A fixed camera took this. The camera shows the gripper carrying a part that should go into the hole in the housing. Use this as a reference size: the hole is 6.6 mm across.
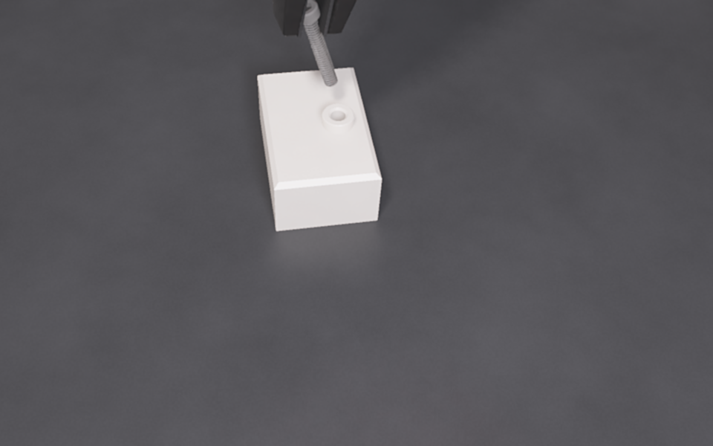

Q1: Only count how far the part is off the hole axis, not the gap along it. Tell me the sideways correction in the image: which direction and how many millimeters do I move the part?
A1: Right, 3.4 mm
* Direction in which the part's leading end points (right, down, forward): [0.21, 0.54, 0.82]
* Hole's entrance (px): (338, 114)
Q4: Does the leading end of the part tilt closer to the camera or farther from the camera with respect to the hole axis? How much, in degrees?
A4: Farther, 5 degrees
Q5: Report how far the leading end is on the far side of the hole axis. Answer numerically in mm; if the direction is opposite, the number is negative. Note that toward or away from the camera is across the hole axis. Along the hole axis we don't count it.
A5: +8.2
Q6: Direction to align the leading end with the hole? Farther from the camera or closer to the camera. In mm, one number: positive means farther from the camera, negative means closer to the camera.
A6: -8.2
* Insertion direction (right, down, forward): [-0.04, 0.62, 0.79]
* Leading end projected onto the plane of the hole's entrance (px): (330, 100)
